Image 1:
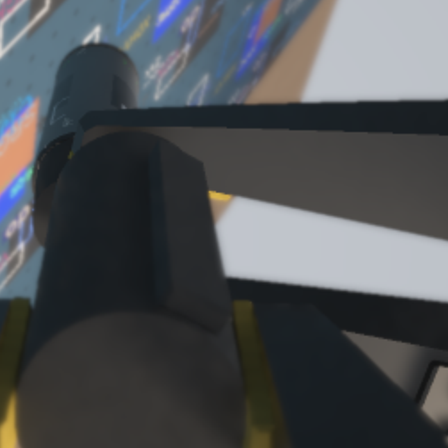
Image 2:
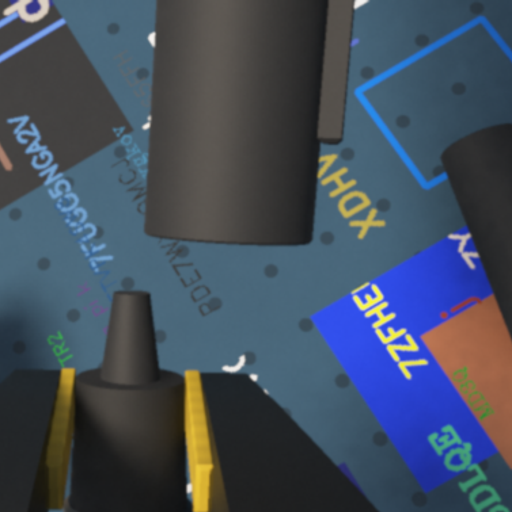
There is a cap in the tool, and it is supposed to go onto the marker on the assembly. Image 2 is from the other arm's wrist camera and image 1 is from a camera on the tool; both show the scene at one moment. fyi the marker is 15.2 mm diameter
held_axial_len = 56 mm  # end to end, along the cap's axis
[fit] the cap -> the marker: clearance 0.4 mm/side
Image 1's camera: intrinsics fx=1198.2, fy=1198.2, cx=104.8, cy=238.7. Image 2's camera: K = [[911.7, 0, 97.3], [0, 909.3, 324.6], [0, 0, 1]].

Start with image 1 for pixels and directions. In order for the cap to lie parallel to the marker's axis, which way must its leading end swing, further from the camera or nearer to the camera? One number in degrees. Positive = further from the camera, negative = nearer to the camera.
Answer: -2.0
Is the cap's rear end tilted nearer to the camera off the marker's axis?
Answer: yes
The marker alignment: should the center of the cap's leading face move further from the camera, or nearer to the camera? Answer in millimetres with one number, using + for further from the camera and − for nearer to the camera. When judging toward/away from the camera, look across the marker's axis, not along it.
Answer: 10.0
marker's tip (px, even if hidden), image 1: (75,249)
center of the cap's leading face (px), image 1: (130,204)
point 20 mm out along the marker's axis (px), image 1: (66,314)
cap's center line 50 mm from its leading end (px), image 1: (130,384)
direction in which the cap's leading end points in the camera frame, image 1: [0.02, -0.35, 0.94]
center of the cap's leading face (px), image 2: (227,238)
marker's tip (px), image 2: (131,292)
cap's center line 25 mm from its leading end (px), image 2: (242,15)
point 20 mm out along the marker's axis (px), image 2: (134,127)
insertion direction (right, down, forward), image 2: [-0.01, 0.99, 0.17]
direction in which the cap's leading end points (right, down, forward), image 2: [-0.05, 0.98, 0.17]
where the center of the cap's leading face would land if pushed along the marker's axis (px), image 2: (224,299)
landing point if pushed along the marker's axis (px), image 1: (130,185)
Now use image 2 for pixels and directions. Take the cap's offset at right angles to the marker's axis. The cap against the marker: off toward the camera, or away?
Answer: toward the camera
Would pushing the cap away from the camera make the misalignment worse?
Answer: No
